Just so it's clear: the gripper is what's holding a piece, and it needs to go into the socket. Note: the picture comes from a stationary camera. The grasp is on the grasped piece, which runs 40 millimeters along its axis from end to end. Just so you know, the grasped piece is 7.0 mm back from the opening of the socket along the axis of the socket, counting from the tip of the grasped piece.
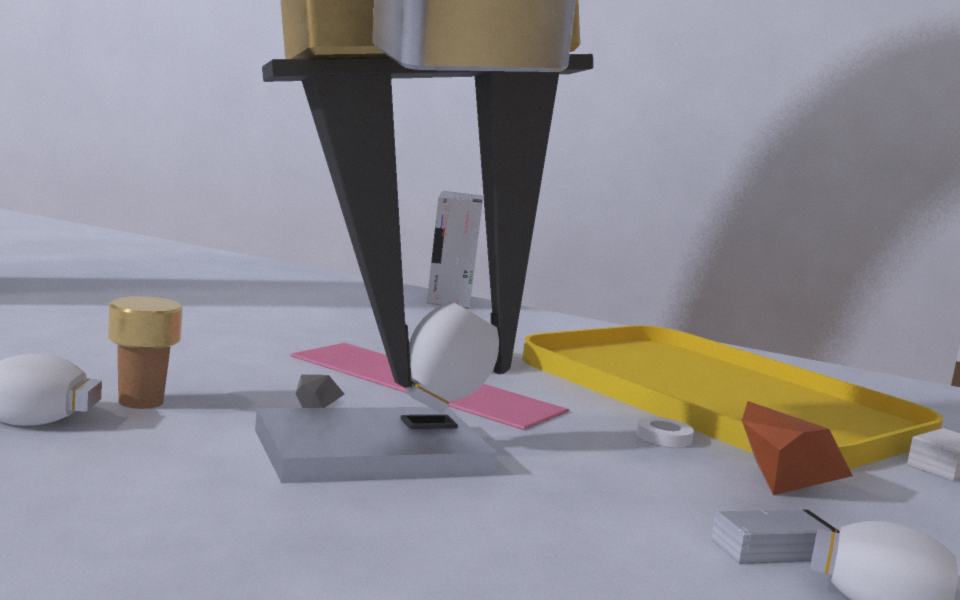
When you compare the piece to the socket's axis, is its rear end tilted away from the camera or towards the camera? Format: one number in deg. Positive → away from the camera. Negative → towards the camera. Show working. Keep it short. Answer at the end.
If it were straight, the piece would be seen about 73° from end-on
It's seen about 86° from end-on
Its rear end leans 86 - 73 = 13° away from the camera, so its tip points towards the camera
Final answer: 13
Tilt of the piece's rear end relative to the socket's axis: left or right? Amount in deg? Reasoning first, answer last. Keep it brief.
Tip at [423, 403]
30 mm back along its center line: [461, 337]
If it were straight, that would be at [431, 329]
The difference has a component of 30.1 px right
At about 2.54 px/mm, that's 30.1 / 2.54 = 11.9 mm
Its rear end leans asin(11.9 / 30) = 23° that way, so its tip points left
Final answer: right, 23°
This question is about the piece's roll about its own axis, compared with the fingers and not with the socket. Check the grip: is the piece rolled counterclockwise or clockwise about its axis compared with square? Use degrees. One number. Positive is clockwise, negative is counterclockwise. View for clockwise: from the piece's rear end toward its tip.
-4
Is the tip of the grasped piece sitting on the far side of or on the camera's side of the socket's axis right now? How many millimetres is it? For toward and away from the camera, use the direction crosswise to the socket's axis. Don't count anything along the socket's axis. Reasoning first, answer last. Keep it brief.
Tip at [423, 403], socket at [429, 419]
Gap along the axis ≈ 7.0 mm
Pushed straight in, it lands at [421, 419]
Its miss has a component of 1.4 px towards the camera
Scale that way ≈ 0.79 px/mm
Offset = 1.4 / 0.79 = 1.8 mm
Final answer: camera's side, 1.8 mm
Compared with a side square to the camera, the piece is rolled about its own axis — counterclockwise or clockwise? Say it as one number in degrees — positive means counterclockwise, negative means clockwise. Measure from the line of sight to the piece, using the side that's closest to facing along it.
28
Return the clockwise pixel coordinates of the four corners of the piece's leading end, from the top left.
[405, 392], [434, 408], [441, 413], [412, 398]
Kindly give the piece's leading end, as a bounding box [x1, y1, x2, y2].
[405, 392, 441, 413]
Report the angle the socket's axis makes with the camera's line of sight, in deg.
72°
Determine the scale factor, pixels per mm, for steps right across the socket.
2.5
